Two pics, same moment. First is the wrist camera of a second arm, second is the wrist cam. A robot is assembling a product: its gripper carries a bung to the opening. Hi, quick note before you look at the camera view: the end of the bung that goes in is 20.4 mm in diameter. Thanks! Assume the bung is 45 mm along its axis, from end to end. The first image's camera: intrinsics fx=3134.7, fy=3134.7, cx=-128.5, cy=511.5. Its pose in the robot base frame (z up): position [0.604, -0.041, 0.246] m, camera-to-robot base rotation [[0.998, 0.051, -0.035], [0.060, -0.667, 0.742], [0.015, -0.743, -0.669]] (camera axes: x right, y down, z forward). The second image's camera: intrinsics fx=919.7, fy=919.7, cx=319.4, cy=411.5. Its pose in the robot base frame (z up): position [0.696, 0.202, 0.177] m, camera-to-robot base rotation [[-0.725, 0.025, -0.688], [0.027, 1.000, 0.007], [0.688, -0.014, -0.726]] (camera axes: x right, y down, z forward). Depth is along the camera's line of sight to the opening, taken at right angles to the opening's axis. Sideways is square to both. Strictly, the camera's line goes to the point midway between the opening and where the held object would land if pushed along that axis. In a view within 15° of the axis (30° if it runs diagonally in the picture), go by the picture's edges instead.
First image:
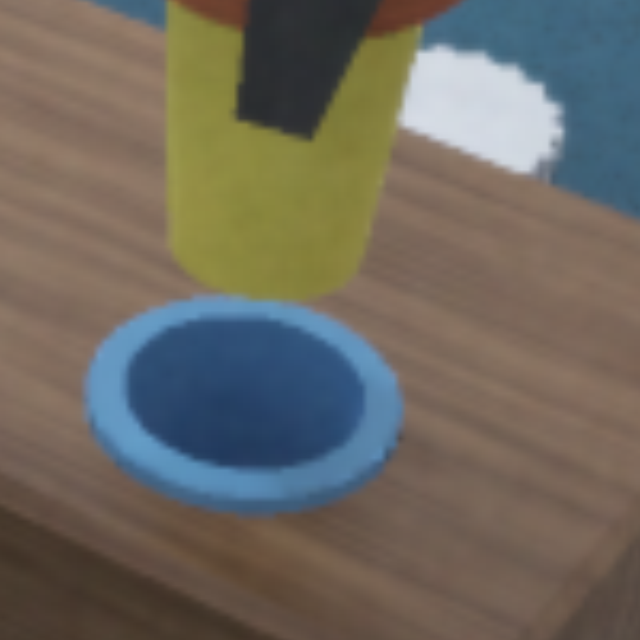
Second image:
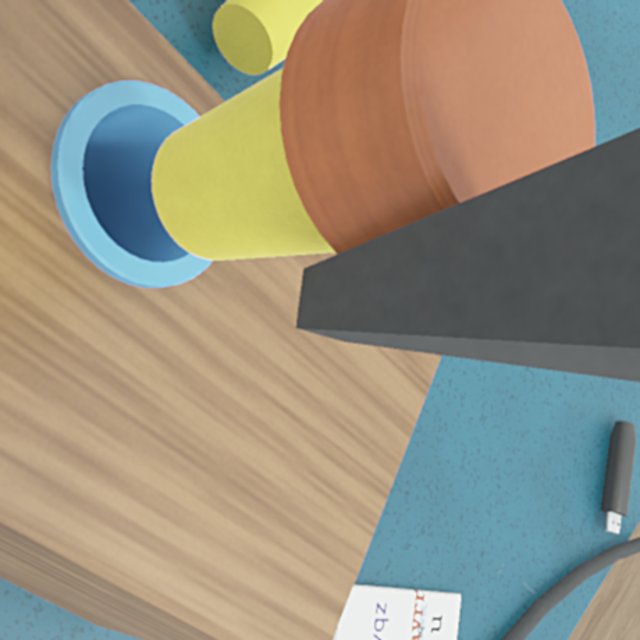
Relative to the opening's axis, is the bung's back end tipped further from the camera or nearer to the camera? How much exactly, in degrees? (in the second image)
0 deg

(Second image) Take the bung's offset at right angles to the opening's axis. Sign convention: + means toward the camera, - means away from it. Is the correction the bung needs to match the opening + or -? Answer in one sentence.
The correction is -.

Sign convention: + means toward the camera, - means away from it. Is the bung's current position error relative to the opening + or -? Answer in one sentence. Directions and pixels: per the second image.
The error is +.

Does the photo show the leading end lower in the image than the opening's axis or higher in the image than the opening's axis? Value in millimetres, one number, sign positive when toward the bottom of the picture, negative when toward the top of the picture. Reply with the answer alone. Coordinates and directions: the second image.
3

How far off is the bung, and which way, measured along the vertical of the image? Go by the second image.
3 mm toward the bottom
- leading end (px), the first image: (265, 242)
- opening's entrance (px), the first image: (244, 390)
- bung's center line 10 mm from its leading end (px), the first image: (277, 145)
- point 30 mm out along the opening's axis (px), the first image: (279, 104)
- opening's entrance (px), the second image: (152, 184)
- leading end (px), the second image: (208, 193)
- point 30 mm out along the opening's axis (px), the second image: (302, 132)
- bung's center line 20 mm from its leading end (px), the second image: (319, 159)
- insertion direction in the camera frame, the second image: [-0.69, 0.01, 0.73]
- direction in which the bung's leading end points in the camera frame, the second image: [-0.69, 0.01, 0.73]
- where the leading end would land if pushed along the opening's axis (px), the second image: (149, 211)
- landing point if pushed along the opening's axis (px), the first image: (250, 363)
